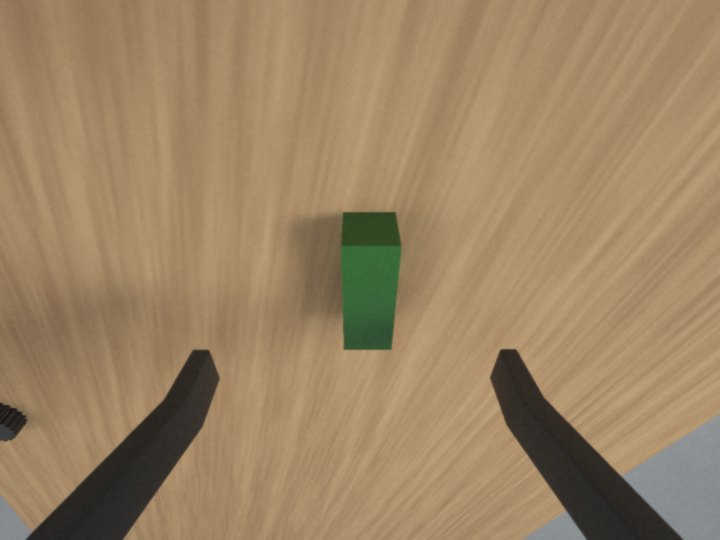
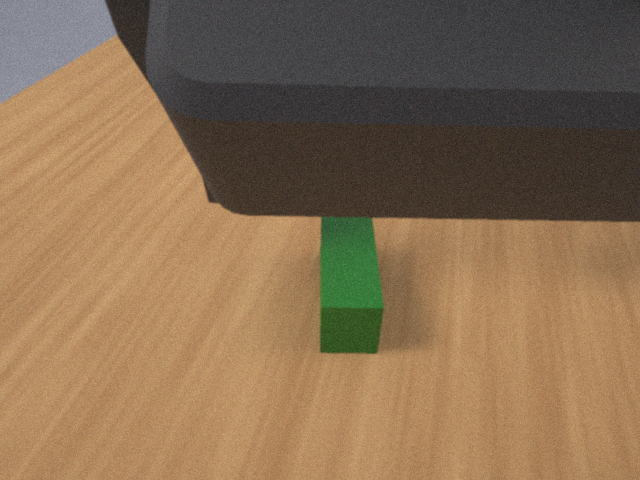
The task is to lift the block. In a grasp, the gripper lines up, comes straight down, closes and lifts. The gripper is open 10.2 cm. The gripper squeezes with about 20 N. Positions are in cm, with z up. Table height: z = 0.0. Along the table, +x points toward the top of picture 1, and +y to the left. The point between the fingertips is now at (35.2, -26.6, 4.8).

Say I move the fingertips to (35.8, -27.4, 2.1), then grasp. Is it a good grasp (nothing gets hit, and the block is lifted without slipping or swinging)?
Yes.

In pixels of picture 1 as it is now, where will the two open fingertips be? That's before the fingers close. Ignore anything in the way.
(250, 301) and (497, 301)

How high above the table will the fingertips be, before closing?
2.1 cm

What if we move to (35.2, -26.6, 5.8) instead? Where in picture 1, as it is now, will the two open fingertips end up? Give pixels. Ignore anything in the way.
(206, 388) and (503, 387)

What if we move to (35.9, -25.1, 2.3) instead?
(193, 302) and (443, 302)
